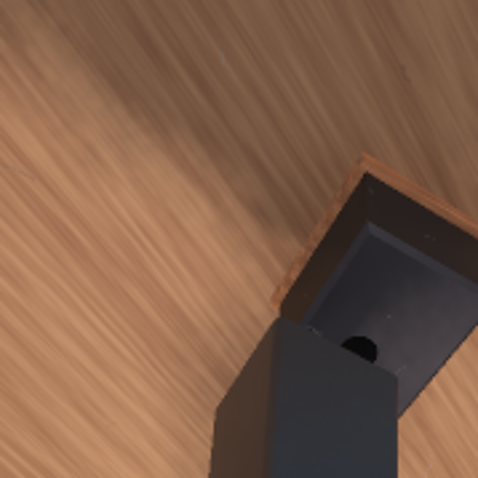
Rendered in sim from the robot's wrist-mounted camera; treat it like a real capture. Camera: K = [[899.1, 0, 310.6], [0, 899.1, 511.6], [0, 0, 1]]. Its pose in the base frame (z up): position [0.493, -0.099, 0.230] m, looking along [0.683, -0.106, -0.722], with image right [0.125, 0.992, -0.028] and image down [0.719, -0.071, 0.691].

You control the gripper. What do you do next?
Shift the held component 8.7 mm right and 5.8 mm away from the camera. Then slide it straight in.

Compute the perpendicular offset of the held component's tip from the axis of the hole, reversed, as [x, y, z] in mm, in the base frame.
[6.8, 7.9, 0.0]

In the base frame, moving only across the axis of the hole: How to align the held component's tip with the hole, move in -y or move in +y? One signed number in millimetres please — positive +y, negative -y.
7.9

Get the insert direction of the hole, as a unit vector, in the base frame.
[0.00, 0.00, -1.00]

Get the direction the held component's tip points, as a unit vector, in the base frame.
[0.00, 0.00, -1.00]
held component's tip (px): (308, 341)
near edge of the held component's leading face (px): (307, 326)
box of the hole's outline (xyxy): [338, 336, 377, 369]
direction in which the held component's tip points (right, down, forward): [0.03, -0.69, 0.72]
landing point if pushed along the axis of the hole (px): (308, 324)
